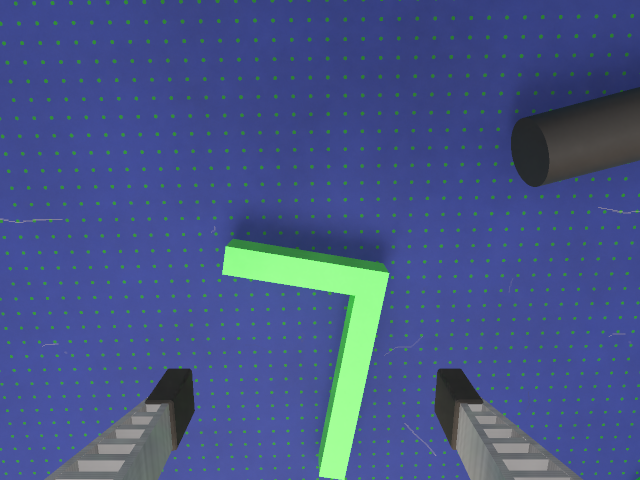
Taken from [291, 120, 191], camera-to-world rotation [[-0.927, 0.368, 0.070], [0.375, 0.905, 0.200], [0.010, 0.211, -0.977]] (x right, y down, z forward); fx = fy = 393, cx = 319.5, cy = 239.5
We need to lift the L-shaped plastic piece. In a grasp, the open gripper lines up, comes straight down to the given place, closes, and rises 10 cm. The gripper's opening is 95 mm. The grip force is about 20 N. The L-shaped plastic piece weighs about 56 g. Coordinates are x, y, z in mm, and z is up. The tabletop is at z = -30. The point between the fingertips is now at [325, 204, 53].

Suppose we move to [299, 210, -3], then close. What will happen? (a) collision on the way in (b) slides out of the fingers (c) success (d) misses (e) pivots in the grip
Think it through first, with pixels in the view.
Open fingertips: [275, 321] and [454, 322]
Their height above the table: 27 mm
Way in: clear.
Between the pads: nothing. They close 8 mm short of it.
Answer: d

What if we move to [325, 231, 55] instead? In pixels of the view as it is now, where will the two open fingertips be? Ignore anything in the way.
[222, 449] and [457, 448]

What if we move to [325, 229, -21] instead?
[250, 352] and [411, 352]

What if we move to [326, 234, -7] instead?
[250, 372] and [420, 372]

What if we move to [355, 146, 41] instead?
[72, 277] and [311, 278]
